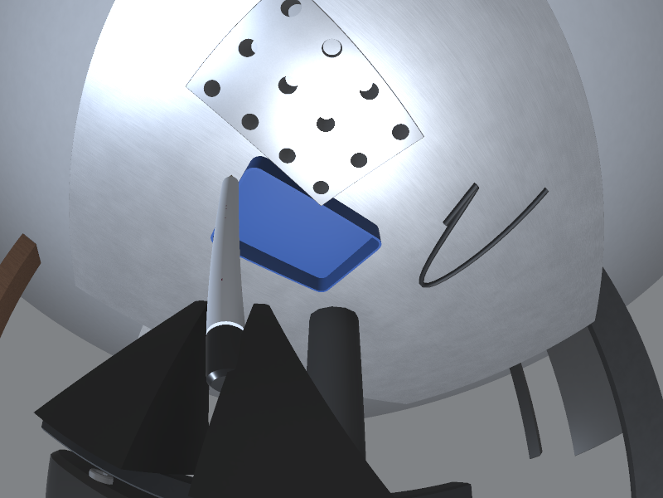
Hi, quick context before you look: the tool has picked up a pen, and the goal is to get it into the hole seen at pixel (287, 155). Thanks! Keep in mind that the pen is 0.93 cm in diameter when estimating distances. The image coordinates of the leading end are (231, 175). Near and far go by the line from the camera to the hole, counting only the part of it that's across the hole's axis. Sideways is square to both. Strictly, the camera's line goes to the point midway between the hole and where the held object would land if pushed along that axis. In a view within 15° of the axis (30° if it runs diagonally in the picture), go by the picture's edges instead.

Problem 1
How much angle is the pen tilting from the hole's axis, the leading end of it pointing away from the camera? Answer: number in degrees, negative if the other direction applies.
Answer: 18

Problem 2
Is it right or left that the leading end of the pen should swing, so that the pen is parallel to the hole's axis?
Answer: Right

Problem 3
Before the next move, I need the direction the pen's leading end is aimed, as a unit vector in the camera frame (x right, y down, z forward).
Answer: [-0.31, -0.54, 0.79]

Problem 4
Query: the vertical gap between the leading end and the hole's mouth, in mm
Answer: 40.1 mm

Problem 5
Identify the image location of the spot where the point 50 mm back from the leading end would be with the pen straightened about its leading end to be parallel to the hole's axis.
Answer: (201, 230)

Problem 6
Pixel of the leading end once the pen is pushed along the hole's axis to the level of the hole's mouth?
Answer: (248, 148)
